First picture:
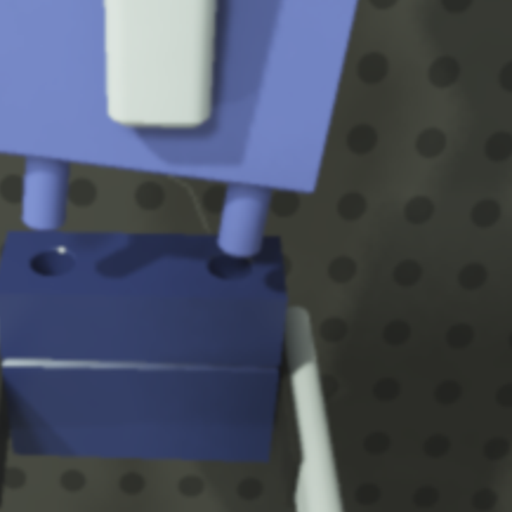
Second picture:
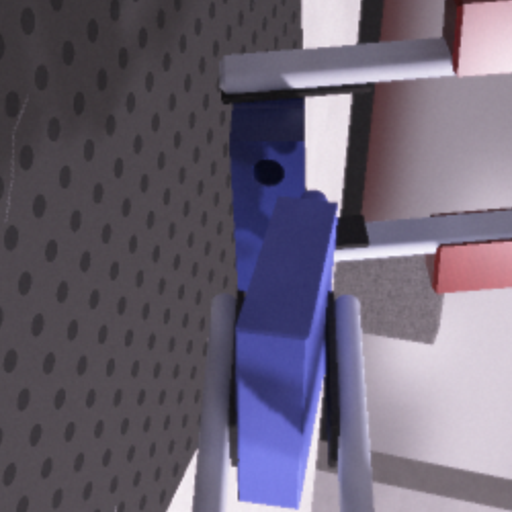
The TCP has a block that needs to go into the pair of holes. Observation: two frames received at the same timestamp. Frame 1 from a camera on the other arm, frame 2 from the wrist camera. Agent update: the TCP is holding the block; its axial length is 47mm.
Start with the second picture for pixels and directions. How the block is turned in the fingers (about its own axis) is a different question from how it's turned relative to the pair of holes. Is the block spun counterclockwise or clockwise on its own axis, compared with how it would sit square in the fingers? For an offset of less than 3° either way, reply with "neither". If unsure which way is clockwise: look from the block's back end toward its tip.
neither
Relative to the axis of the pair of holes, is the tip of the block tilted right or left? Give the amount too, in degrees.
Right, 8°
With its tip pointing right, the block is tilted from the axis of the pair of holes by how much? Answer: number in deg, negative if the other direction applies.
8
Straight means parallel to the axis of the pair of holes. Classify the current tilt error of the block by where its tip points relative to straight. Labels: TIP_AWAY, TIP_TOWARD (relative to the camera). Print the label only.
TIP_AWAY
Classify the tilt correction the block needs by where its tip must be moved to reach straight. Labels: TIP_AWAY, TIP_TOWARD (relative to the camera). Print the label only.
TIP_TOWARD
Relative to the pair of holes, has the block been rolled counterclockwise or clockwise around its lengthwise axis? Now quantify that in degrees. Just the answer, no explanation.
Clockwise, 2°
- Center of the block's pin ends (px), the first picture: [141, 237]
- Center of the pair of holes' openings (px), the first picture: [141, 263]
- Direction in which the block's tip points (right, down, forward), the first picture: [-0.11, 0.83, 0.55]
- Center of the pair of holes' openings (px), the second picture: [269, 222]
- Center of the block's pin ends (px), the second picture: [311, 253]
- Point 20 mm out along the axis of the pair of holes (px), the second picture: [266, 291]
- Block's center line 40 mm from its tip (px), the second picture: [276, 397]
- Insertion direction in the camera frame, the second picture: [0.01, -0.71, 0.71]
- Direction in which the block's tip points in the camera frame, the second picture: [0.16, -0.62, 0.77]
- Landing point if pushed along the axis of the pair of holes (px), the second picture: [310, 220]
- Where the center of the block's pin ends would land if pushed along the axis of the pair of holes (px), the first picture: [141, 302]
